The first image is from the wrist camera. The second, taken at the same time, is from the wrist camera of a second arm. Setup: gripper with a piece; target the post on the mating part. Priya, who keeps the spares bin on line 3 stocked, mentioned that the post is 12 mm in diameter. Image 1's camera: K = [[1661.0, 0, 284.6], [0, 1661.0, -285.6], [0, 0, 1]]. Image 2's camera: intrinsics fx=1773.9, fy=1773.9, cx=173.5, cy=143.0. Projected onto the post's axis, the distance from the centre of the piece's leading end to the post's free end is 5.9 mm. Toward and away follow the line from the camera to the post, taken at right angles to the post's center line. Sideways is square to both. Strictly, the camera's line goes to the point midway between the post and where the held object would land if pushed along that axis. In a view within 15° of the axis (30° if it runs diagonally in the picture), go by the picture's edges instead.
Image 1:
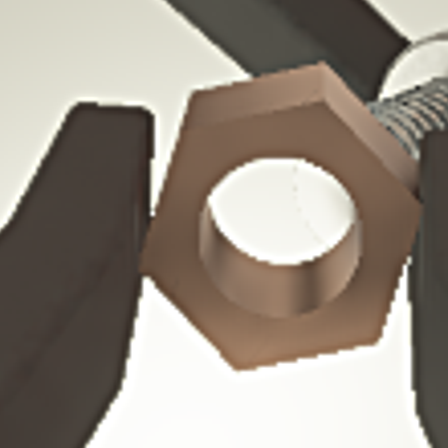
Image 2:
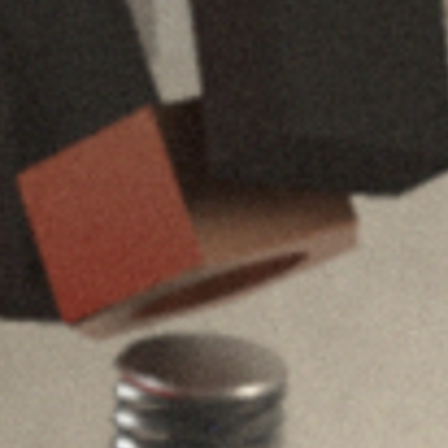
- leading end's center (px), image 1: x=283, y=189
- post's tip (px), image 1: x=347, y=190
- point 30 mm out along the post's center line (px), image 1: x=105, y=301
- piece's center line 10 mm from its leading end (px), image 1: x=280, y=236
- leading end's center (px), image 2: x=220, y=286
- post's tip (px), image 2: x=202, y=359
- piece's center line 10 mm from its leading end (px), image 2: x=169, y=144
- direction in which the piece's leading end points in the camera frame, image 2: [0.33, 0.92, -0.21]
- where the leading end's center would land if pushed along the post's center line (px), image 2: x=214, y=373
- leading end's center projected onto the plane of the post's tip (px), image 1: x=325, y=171

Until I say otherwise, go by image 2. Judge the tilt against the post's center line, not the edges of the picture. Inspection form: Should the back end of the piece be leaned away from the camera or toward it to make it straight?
The back end should be leaned 26.2° toward the camera.

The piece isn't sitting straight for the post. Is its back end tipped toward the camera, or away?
Away

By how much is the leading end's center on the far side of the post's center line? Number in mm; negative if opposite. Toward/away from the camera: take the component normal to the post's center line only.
-2

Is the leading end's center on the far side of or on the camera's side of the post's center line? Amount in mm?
camera's side, 2 mm
